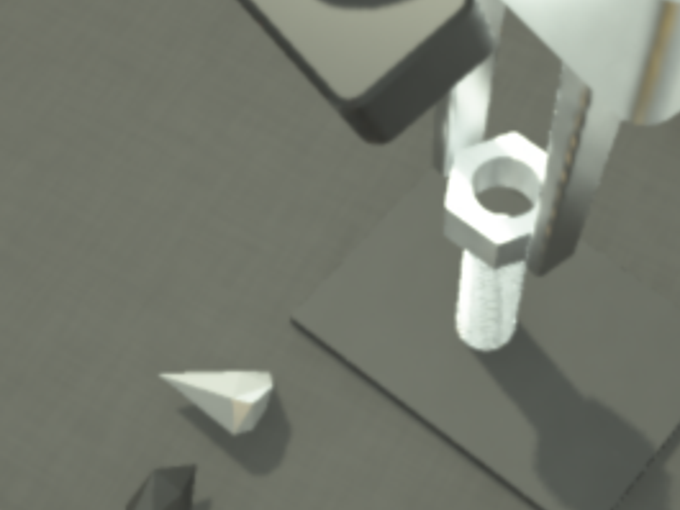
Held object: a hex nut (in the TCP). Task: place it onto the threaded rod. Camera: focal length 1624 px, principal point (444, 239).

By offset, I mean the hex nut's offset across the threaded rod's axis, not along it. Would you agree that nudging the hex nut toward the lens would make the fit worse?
Yes
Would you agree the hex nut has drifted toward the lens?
Yes
